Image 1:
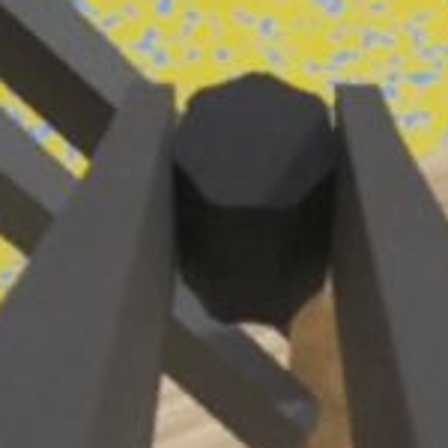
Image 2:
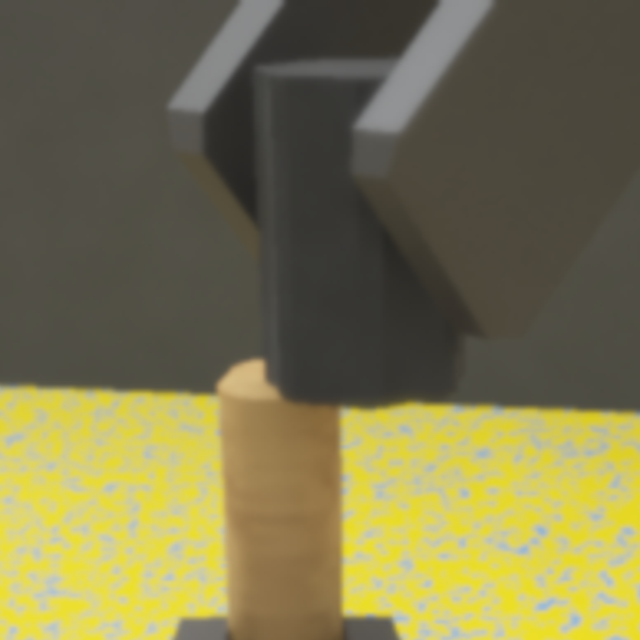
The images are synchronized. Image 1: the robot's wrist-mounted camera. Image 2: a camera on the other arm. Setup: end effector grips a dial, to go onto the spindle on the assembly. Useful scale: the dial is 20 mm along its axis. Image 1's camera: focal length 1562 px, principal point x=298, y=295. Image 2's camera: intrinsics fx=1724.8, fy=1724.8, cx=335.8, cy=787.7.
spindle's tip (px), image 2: x=279, y=369
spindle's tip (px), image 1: x=342, y=262
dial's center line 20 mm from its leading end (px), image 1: x=255, y=141
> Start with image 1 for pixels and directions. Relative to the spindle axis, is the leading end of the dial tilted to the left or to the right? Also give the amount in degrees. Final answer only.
0 degrees
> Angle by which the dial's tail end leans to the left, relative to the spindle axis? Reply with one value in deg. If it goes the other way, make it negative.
0
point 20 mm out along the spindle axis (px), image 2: x=272, y=69
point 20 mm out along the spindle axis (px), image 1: x=356, y=141
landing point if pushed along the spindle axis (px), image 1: x=253, y=266
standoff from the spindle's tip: 0.2 mm
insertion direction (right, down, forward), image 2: [0.01, 0.89, 0.45]
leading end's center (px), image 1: x=253, y=265
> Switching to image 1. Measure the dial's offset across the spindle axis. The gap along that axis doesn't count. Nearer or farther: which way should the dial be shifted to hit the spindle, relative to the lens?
Farther
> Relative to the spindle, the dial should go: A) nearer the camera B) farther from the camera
B
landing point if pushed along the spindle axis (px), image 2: x=365, y=387
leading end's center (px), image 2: x=365, y=384
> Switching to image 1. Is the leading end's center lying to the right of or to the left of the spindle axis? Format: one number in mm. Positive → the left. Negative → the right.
8.2
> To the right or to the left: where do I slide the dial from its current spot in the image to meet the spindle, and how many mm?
To the right, 8.2 mm
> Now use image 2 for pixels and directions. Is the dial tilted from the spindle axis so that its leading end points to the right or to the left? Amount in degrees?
0 degrees
